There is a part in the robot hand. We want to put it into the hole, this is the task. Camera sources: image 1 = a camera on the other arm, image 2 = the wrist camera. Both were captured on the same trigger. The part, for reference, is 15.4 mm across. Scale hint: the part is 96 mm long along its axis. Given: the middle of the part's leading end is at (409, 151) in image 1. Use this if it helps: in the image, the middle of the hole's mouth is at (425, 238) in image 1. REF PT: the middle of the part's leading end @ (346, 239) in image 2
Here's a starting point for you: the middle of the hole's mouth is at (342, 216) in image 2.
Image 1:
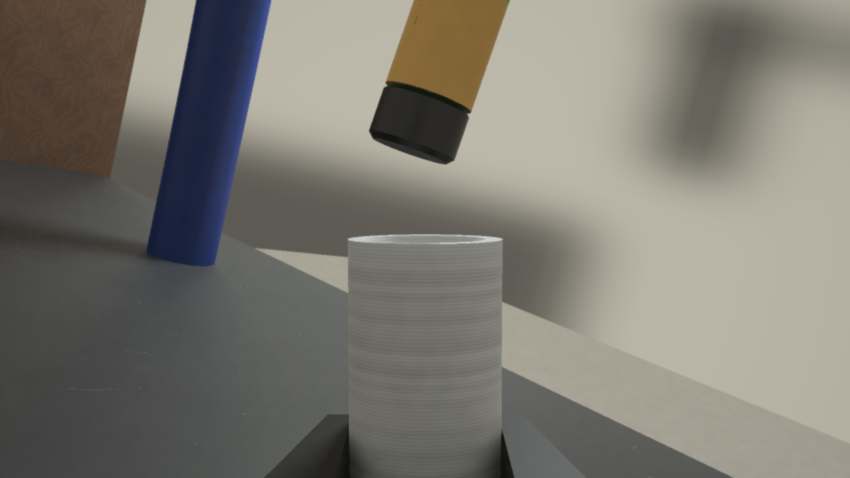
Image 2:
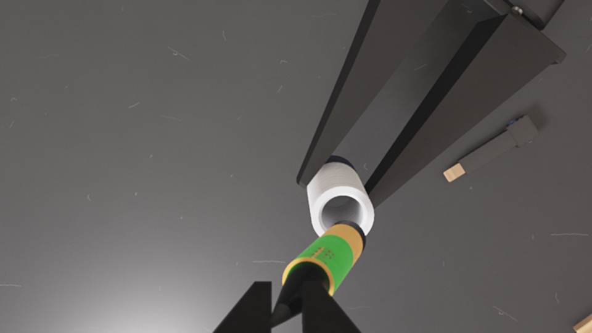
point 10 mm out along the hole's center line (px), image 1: (425, 178)
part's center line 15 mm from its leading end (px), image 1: (438, 67)
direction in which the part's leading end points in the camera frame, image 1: [-0.33, 0.95, 0.01]
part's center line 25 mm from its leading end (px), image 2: (333, 254)
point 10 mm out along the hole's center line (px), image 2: (345, 224)
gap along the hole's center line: 14.7 mm
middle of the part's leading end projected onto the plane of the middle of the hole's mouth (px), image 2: (342, 225)
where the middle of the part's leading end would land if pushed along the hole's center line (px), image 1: (409, 237)

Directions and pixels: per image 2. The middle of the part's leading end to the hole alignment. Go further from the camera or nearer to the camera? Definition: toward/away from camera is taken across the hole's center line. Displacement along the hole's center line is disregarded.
nearer

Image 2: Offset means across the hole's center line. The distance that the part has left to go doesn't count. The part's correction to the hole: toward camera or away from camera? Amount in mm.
Toward camera, 4.0 mm.

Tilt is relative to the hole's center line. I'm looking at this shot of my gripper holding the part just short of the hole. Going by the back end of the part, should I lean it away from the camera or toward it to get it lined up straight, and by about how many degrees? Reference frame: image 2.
Away from the camera, 14.0°

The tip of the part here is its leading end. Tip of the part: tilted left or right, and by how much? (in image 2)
Right by 13.5°

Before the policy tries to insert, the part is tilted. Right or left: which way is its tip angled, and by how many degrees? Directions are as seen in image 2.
Right, 13.5 degrees

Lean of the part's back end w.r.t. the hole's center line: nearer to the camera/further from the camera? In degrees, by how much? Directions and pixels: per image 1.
further, 2.9°
